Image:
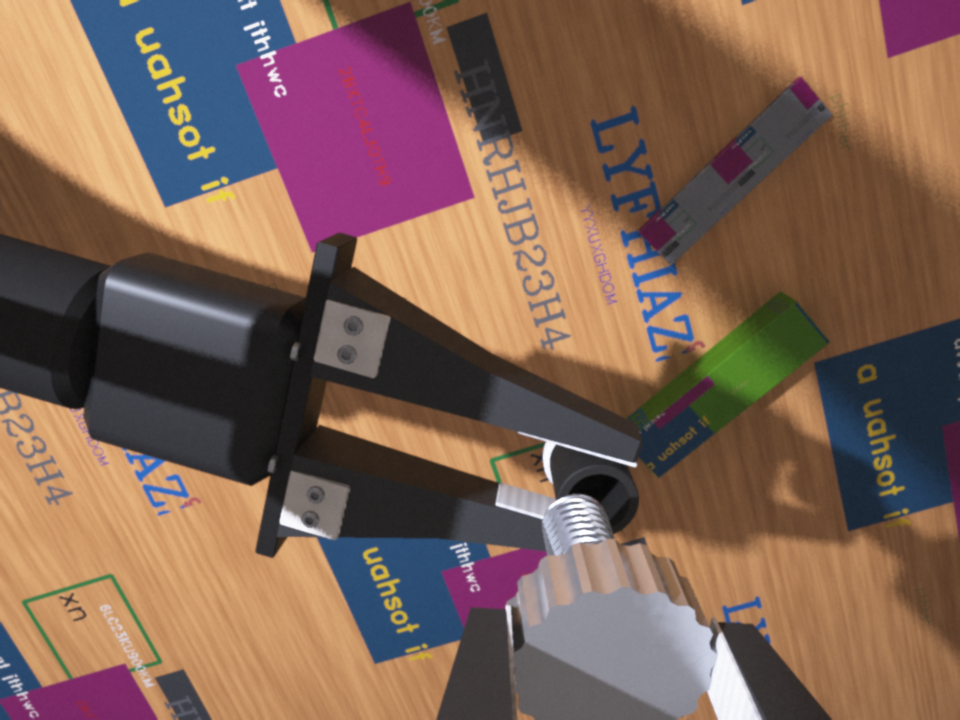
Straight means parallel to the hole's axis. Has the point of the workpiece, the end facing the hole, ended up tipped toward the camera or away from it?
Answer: Toward the camera

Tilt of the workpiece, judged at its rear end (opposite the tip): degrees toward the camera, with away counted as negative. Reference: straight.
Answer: -5°

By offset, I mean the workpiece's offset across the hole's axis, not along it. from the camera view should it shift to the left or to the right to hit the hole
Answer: to the right

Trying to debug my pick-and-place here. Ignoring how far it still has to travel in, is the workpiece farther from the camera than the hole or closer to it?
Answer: Closer
